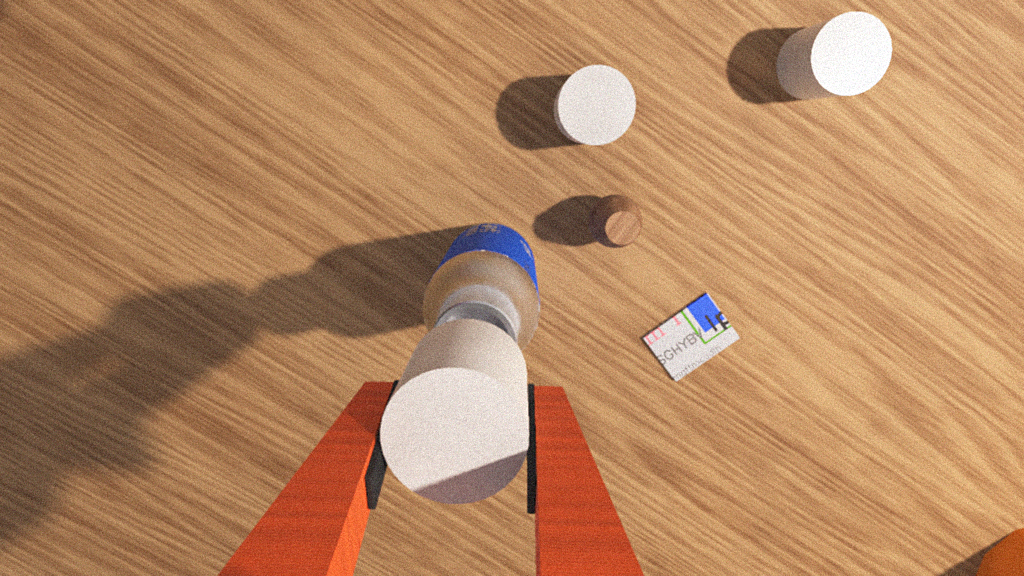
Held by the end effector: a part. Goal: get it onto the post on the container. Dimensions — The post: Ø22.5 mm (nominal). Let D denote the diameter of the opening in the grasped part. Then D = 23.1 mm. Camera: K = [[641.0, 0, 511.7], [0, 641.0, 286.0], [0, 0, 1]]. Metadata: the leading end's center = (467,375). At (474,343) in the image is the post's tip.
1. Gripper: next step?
It's lined up and straight, so guide it straight on.
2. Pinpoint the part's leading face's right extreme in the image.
(525,387)
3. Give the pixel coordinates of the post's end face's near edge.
(482,303)
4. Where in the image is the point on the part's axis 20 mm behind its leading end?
(459,413)
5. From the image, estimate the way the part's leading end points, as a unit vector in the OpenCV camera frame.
[0.01, -0.23, 0.97]
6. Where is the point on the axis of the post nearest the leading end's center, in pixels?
(467,375)
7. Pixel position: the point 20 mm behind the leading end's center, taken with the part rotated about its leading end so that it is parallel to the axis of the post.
(459,413)
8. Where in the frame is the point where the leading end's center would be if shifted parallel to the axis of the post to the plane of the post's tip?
(474,342)
